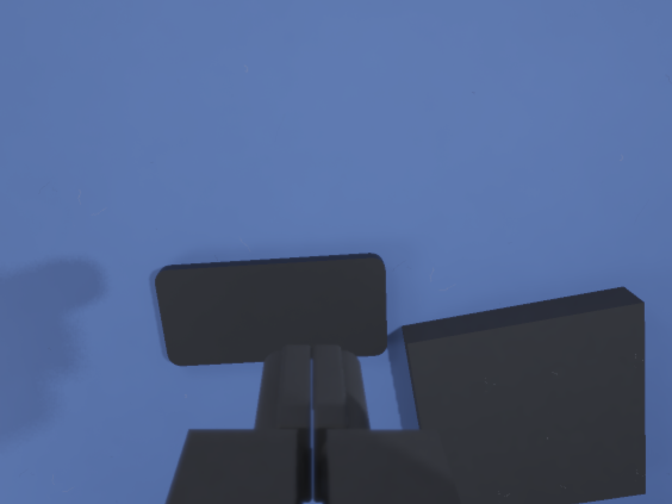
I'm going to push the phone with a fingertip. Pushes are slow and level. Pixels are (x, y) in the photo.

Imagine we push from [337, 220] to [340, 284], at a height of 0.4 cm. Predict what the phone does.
It slides, and turns clockwise by about 15° (seen from above).
